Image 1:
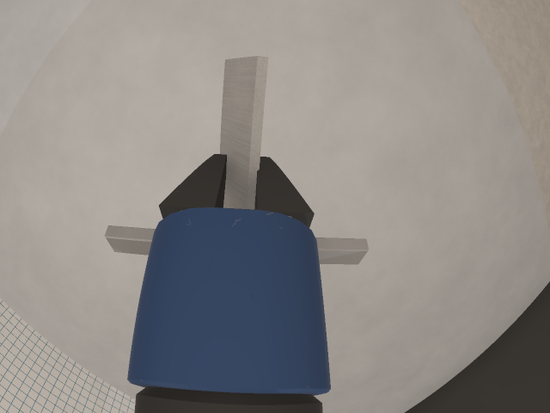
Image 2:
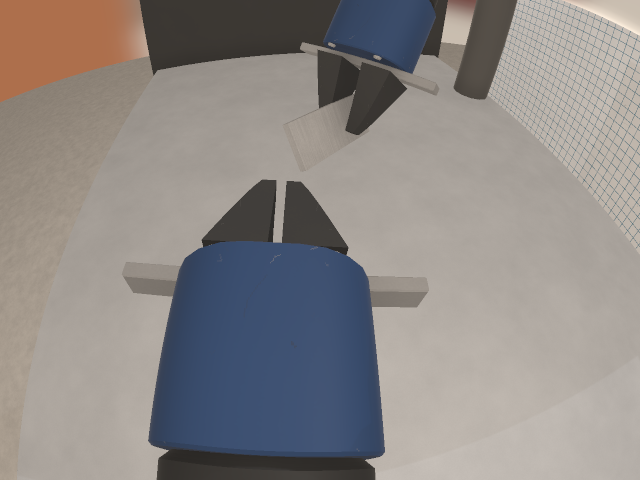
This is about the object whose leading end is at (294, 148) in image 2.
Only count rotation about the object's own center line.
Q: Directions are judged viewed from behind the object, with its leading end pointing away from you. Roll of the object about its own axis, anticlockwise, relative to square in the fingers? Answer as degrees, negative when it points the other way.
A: -31
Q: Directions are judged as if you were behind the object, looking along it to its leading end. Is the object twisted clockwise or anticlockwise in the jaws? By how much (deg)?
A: 31° clockwise
